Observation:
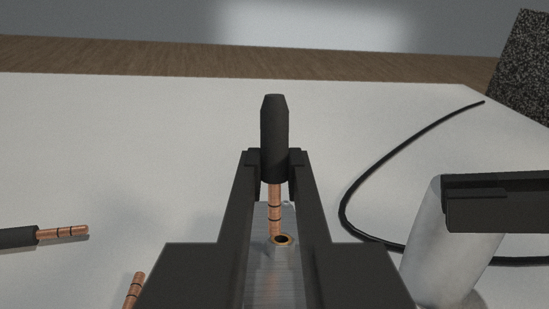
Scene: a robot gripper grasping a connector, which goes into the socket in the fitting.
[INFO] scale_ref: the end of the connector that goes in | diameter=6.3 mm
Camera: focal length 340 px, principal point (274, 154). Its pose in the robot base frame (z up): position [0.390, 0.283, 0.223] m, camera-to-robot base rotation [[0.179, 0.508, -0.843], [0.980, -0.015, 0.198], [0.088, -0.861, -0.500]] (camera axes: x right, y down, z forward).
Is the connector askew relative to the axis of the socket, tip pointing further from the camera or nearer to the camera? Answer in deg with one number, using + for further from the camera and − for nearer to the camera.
1

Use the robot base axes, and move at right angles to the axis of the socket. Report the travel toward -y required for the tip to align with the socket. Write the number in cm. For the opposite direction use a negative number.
-0.35

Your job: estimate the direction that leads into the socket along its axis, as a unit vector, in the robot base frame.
[0.21, -0.02, -0.98]

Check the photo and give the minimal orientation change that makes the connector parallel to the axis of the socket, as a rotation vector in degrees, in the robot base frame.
[-4, 0, -1]

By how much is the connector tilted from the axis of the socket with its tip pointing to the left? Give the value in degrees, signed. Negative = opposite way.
-4

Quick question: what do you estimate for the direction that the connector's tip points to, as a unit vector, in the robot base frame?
[0.20, 0.05, -0.98]
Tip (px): (274, 234)
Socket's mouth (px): (281, 239)
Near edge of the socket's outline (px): (281, 243)
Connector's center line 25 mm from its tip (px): (274, 188)
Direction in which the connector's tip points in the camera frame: [0.00, 0.94, 0.33]
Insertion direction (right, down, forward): [-0.07, 0.95, 0.31]
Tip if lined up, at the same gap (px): (281, 234)
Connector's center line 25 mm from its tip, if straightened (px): (277, 188)
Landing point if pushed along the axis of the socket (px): (274, 238)
